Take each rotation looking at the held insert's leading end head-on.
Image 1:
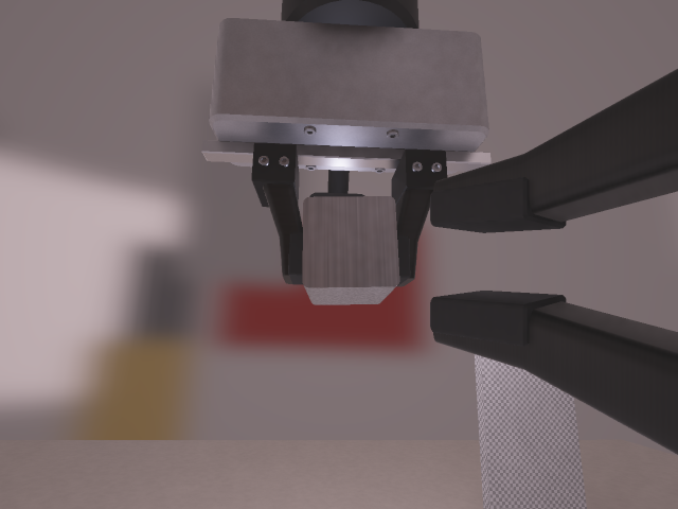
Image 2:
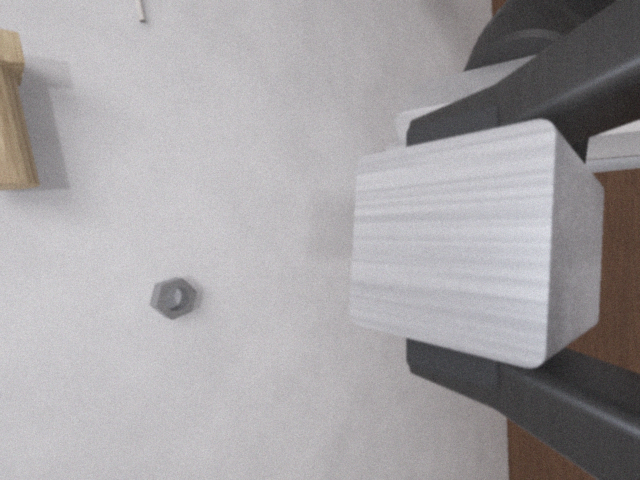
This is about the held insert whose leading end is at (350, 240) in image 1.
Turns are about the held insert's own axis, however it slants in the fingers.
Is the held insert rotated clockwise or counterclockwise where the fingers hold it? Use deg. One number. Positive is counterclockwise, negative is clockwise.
1.6
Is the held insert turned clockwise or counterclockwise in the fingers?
Counterclockwise
